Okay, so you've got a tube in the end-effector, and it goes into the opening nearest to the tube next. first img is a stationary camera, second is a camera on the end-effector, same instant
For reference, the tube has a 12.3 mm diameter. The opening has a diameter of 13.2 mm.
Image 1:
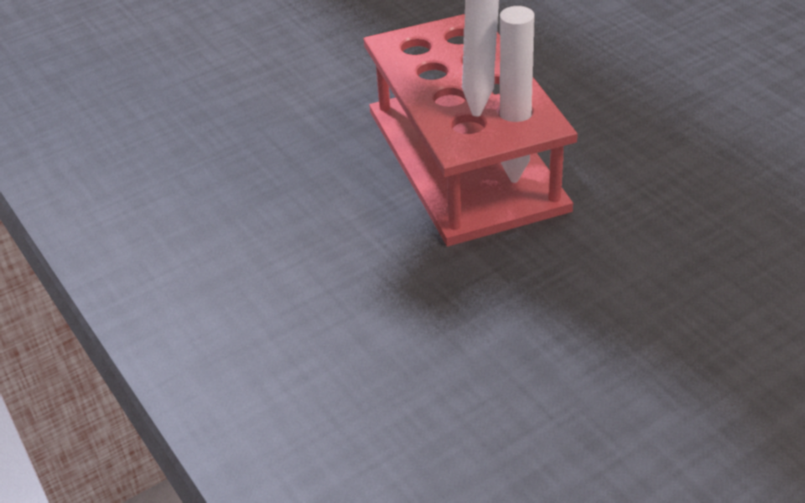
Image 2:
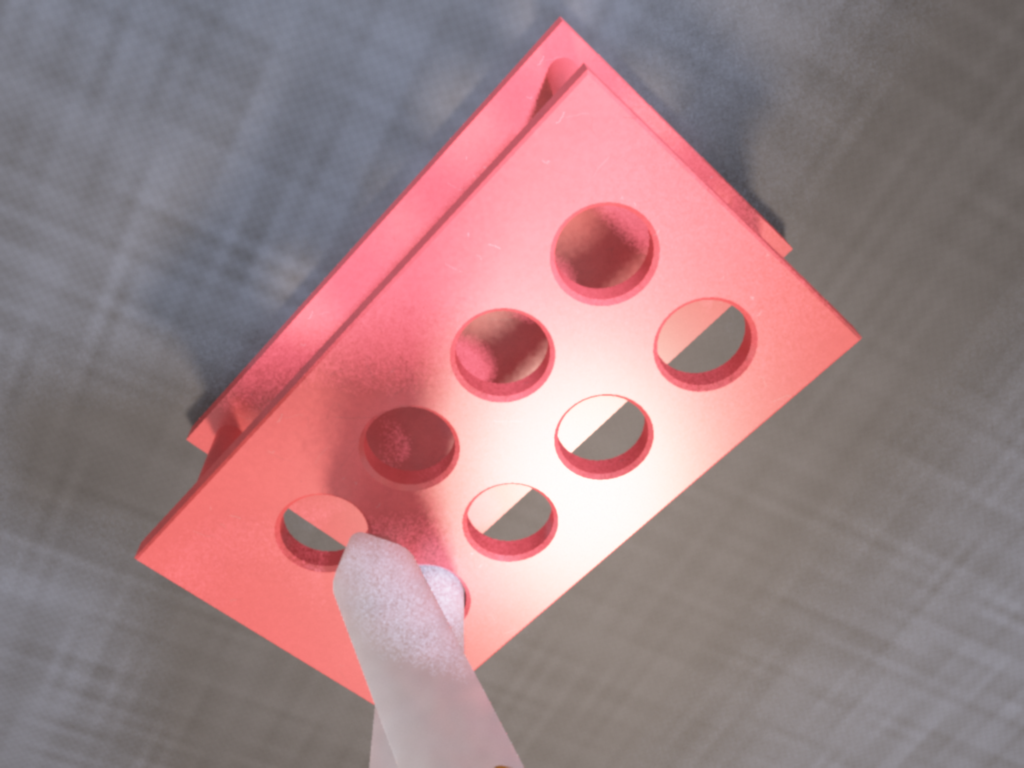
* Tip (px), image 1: (476, 114)
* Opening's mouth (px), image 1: (468, 122)
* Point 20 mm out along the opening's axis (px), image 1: (467, 79)
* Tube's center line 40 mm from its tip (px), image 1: (481, 12)
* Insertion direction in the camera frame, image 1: [0.05, 0.73, 0.68]
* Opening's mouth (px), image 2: (323, 533)
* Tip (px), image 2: (358, 540)
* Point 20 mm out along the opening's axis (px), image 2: (306, 623)
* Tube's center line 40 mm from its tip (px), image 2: (434, 711)
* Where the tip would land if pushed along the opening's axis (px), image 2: (359, 538)
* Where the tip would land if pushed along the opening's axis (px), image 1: (476, 116)
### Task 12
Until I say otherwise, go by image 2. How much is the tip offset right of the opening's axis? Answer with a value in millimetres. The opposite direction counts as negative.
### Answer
5.3
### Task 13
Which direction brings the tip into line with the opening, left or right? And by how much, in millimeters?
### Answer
Left, 5.3 mm
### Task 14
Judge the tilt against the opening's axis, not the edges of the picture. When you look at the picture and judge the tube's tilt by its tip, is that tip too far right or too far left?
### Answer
The tip is too far left.
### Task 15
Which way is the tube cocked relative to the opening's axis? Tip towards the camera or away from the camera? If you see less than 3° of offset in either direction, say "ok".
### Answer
Away
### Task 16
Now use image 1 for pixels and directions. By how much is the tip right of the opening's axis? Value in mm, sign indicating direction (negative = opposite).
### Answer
3.2
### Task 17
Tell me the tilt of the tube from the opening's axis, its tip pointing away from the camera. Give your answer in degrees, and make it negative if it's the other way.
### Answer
-18
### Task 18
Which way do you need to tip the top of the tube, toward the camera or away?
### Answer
toward
